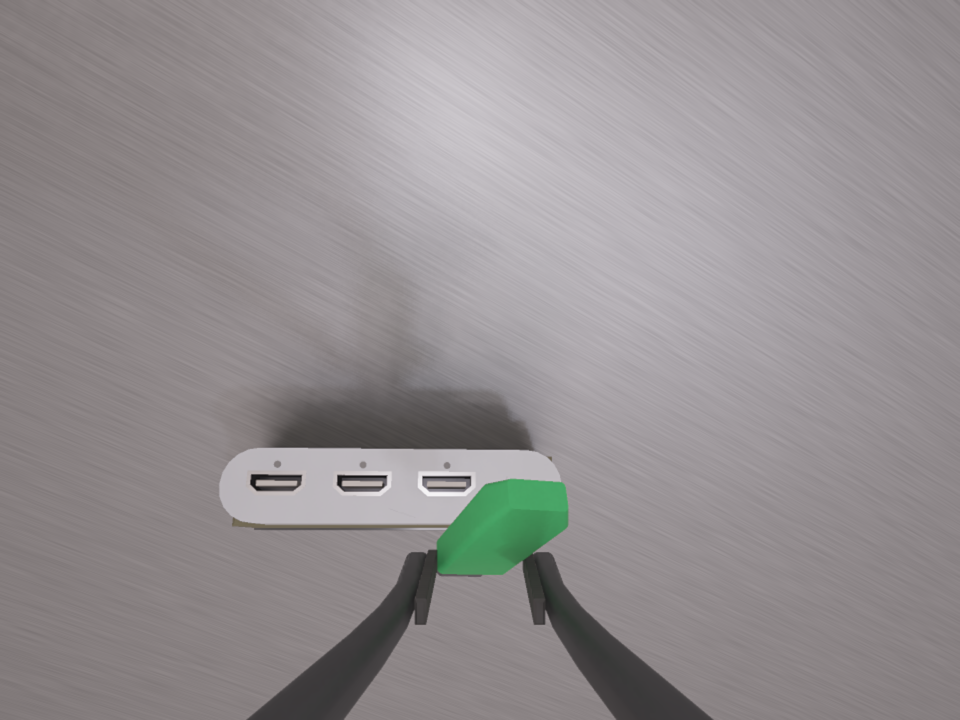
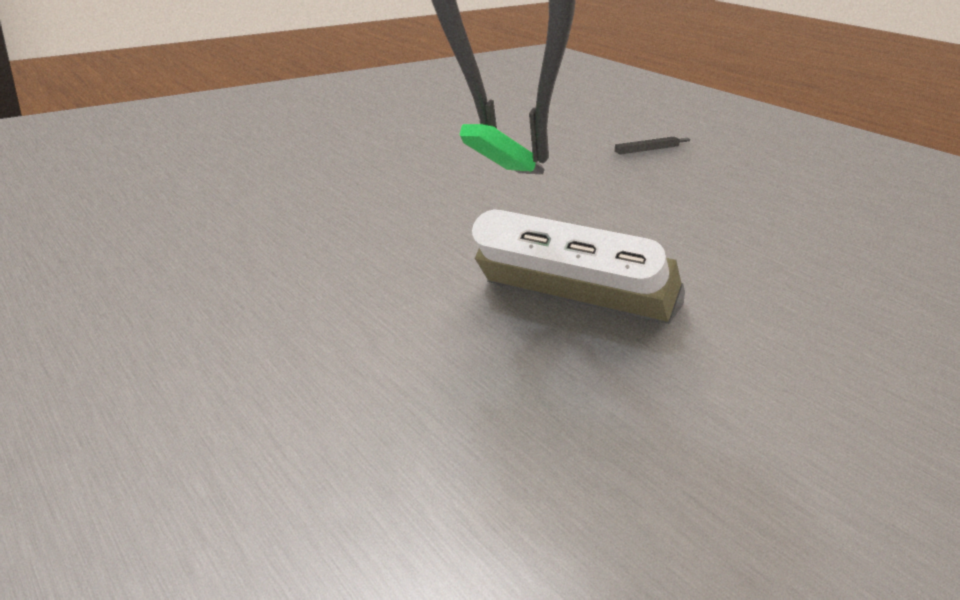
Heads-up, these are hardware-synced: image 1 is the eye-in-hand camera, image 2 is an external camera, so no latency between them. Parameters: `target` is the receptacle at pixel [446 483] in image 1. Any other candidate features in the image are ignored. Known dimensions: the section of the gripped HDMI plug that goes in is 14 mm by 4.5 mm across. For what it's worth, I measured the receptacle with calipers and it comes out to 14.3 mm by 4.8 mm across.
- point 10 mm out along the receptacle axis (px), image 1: [447, 480]
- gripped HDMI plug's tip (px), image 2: [532, 169]
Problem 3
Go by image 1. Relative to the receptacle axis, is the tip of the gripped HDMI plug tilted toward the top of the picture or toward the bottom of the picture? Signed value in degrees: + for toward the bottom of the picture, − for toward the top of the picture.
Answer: 16
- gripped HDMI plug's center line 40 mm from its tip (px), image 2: [482, 137]
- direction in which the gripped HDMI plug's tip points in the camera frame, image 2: [0.58, 0.23, 0.78]
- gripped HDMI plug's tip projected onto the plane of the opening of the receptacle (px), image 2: [544, 198]
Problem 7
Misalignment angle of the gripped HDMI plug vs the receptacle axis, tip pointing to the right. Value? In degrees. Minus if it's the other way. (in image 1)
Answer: -14
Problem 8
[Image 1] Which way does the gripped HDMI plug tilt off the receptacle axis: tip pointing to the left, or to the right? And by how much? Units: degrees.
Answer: left, 14°
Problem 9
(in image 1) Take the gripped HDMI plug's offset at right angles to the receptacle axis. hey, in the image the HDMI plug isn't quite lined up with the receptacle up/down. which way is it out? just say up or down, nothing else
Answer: down
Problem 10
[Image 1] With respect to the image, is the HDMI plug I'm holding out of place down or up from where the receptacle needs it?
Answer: down
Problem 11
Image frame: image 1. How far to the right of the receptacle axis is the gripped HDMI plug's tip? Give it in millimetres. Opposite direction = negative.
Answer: 3
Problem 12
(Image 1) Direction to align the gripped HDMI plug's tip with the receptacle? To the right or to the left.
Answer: left
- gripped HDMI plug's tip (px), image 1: [459, 566]
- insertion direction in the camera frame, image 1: [-0.07, 0.29, 0.95]
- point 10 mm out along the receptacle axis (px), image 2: [529, 226]
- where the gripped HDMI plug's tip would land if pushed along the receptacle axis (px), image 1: [456, 563]
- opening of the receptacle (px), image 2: [535, 237]
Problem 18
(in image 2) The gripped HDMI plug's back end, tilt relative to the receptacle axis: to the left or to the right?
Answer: left
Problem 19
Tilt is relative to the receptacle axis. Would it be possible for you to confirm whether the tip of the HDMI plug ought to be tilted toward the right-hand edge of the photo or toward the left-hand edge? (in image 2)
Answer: It ought to be tilted toward the left-hand edge.
